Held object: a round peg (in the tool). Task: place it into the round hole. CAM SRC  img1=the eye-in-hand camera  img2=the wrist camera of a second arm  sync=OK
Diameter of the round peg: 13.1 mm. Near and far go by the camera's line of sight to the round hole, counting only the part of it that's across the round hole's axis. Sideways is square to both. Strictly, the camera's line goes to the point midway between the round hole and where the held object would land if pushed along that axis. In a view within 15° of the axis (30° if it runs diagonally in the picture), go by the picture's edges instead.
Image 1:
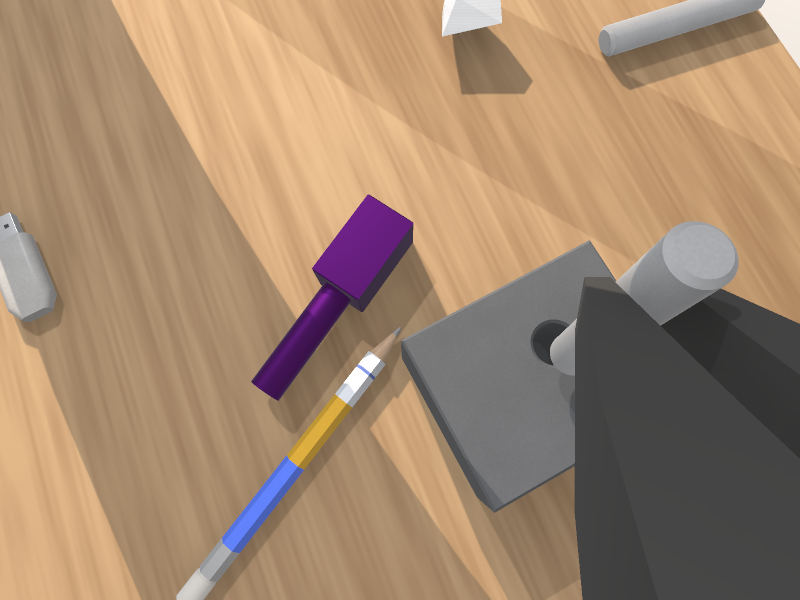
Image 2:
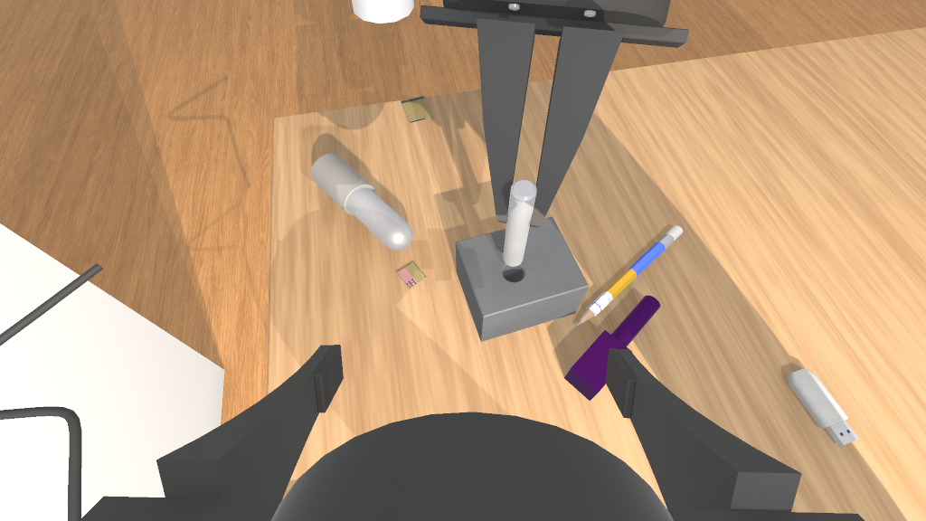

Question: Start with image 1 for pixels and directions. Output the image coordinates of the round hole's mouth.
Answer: (555, 343)
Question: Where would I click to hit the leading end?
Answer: (569, 355)
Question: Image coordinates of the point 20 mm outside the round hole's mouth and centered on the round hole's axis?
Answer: (573, 332)
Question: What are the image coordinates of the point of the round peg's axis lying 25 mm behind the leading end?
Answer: (598, 333)
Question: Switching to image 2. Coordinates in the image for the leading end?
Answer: (512, 258)
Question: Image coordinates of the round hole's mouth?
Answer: (513, 272)
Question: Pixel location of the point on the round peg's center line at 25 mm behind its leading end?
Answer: (515, 240)
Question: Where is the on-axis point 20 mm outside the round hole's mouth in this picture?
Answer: (516, 256)
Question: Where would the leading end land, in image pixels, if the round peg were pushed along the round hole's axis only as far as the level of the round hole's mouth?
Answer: (511, 265)
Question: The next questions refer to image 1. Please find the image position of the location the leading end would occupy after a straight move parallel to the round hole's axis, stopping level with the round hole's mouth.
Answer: (562, 359)
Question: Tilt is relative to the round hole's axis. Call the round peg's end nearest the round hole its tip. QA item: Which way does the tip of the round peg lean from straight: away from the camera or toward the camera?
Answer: The tip leans 3° toward the camera.
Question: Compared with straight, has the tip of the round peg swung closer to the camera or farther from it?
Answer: closer
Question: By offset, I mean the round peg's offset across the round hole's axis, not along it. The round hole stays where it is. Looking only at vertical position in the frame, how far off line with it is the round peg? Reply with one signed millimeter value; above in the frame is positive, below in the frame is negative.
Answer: -5.4 mm
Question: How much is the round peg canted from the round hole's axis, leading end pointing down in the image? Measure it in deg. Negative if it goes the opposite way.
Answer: 4
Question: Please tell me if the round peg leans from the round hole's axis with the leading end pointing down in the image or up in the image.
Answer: down
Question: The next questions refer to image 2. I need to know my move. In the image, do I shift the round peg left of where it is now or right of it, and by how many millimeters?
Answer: Right of it, 2.0 mm
